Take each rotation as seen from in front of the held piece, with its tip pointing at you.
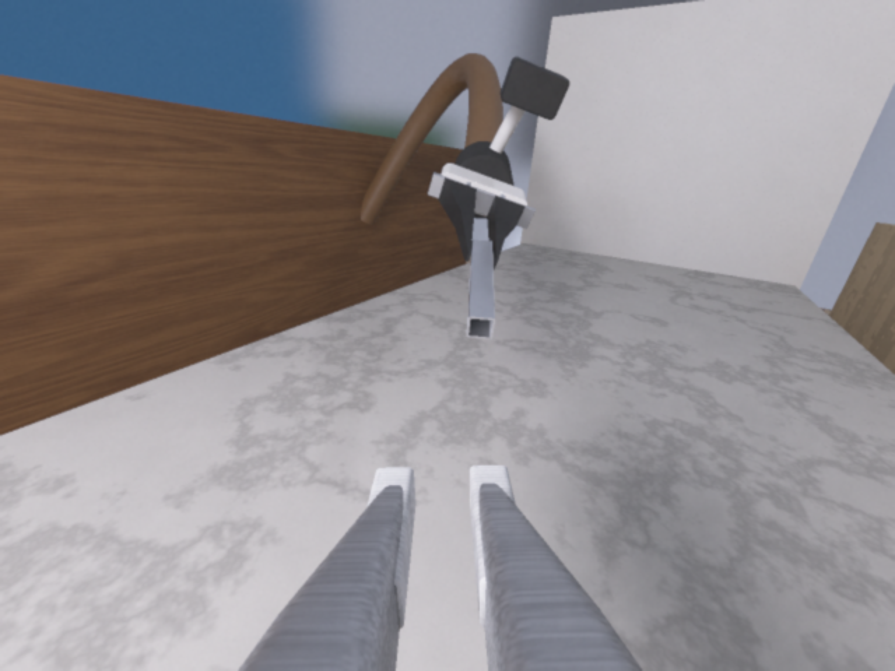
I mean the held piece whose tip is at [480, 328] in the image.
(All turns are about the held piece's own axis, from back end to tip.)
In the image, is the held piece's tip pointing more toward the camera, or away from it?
Toward
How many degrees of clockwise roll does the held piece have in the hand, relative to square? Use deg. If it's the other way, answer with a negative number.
-15
